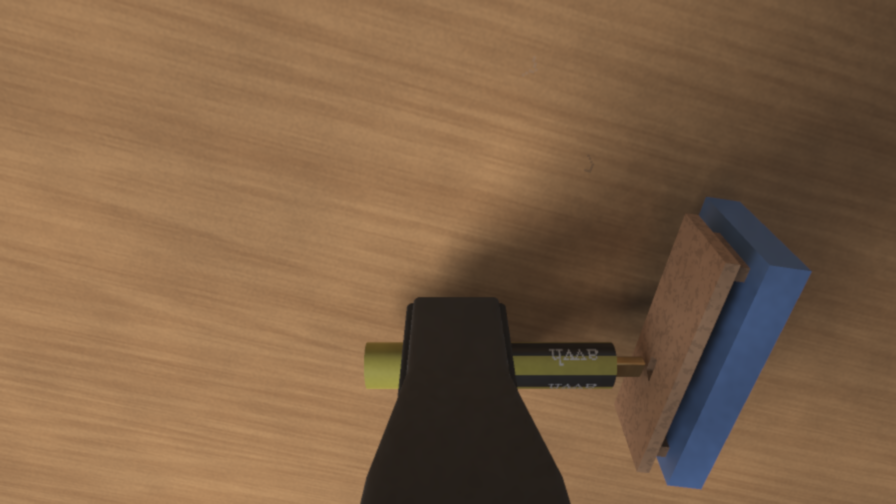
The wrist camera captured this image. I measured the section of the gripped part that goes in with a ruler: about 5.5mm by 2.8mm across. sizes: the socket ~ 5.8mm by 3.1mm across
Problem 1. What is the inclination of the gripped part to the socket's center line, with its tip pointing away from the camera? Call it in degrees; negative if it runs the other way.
-4.9
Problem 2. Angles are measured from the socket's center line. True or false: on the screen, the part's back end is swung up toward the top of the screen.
False
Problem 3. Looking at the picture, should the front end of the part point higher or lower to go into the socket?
lower
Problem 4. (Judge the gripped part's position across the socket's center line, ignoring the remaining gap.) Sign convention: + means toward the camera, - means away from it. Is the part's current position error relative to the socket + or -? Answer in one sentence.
The error is -.
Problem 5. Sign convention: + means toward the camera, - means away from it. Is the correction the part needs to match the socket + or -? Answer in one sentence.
The correction is +.
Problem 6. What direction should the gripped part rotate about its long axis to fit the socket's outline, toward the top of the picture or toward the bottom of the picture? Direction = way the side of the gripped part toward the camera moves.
up
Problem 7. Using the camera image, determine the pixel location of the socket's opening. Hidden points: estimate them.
(650,367)
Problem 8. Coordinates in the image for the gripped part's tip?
(641,365)
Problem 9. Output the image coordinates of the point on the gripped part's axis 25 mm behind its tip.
(529,365)
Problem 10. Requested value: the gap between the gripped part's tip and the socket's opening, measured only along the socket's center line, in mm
1.1
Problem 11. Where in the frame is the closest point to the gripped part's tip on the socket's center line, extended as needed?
(646,366)
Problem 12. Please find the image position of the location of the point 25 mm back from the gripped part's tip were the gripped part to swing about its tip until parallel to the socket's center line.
(531,351)
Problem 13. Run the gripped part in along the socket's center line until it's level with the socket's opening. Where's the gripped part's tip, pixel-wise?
(646,366)
